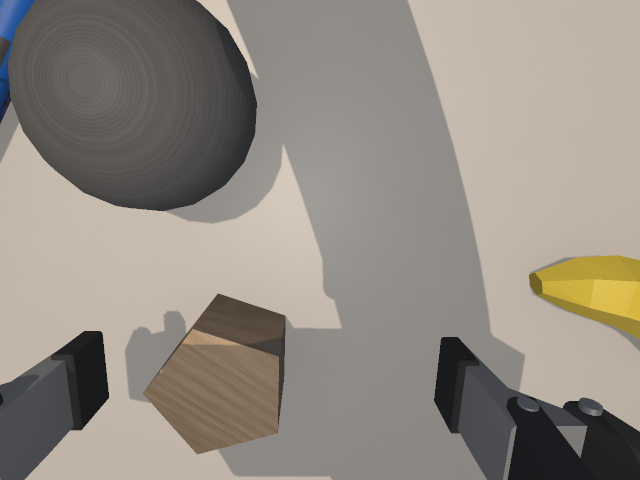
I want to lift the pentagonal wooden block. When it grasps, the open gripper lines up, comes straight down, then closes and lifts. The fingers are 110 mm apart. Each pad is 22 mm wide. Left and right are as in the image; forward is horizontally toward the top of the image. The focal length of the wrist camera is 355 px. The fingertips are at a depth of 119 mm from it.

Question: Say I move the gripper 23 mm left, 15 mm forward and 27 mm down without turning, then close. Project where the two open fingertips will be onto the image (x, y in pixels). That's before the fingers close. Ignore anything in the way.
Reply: [80, 293] and [359, 298]

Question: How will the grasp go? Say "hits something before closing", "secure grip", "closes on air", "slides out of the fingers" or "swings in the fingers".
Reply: slides out of the fingers

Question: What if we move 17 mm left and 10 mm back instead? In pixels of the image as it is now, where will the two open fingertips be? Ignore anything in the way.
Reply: [58, 391] and [385, 395]

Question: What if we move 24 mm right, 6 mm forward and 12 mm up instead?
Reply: [162, 367] and [529, 372]

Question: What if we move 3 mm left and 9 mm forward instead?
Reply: [93, 339] and [430, 344]

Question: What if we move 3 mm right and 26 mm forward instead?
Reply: [107, 289] and [453, 296]

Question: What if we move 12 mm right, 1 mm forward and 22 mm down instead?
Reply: [167, 331] and [446, 335]

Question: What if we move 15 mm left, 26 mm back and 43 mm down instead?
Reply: [132, 365] and [369, 368]
